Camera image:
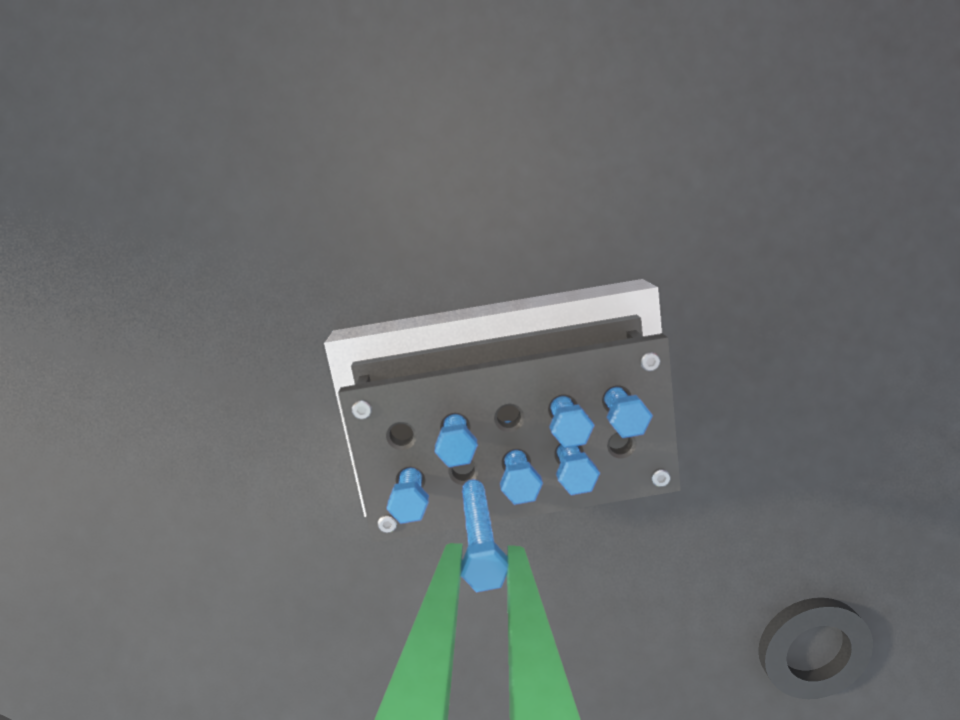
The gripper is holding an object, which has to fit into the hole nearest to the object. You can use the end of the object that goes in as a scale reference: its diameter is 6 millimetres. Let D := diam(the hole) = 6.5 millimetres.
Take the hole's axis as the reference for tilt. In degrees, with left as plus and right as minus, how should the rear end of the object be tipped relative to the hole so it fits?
+2°

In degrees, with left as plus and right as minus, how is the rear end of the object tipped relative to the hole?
-2°

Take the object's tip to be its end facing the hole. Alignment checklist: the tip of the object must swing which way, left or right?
right

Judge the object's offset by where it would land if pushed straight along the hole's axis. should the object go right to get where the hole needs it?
no

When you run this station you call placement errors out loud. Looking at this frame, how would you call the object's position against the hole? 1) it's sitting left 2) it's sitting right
2

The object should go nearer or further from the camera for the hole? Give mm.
Nearer, 3 mm.

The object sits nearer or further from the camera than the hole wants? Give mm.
Further, 3 mm.
